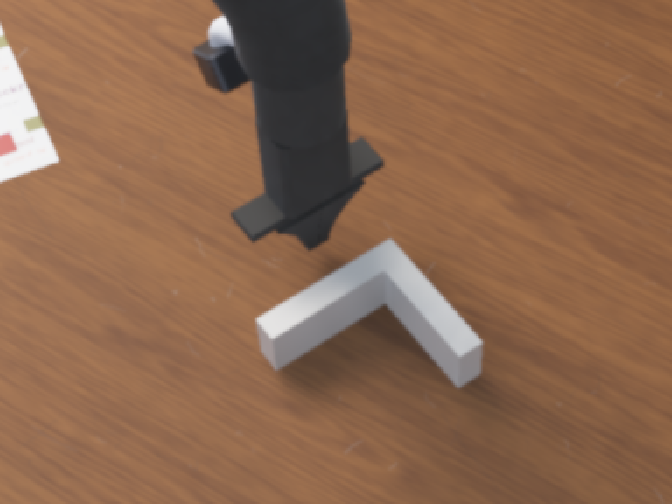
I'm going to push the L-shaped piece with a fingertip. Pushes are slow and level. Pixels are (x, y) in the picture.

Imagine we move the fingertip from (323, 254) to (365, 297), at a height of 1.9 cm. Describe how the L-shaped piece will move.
It slides along with almost no turn.
